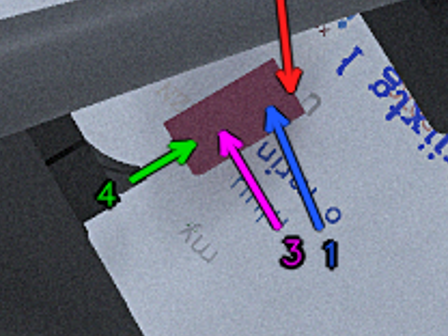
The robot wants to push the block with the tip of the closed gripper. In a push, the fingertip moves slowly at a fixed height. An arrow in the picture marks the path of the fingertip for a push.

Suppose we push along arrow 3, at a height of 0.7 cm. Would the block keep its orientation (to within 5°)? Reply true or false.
false
